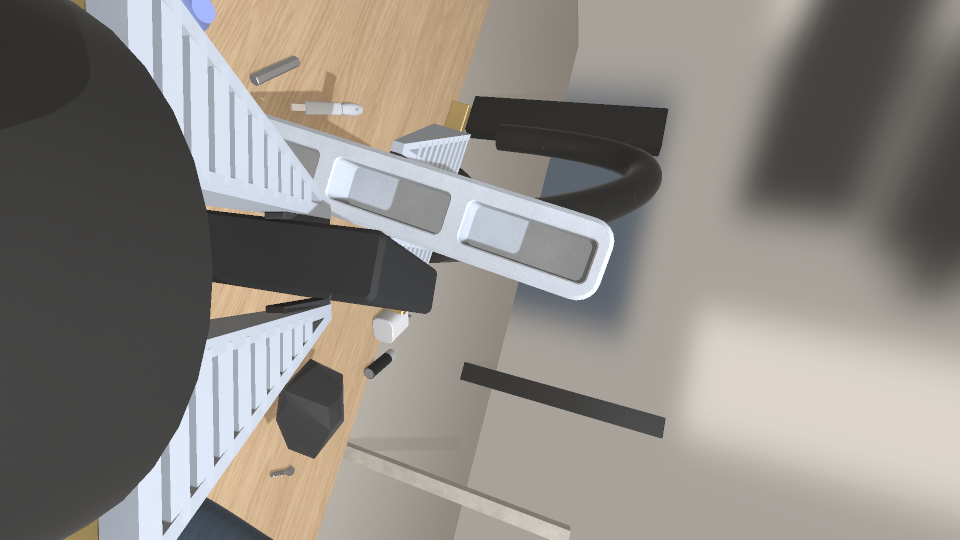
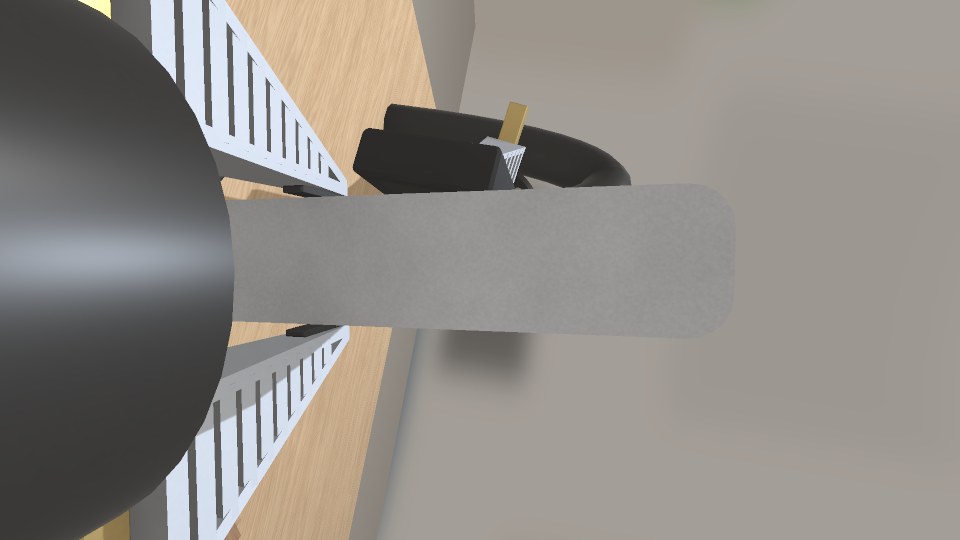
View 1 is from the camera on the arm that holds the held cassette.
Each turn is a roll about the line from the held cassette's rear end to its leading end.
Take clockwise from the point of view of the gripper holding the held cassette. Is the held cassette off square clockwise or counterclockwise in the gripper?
clockwise
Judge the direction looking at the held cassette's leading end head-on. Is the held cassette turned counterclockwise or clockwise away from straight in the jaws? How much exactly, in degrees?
6.7° counterclockwise
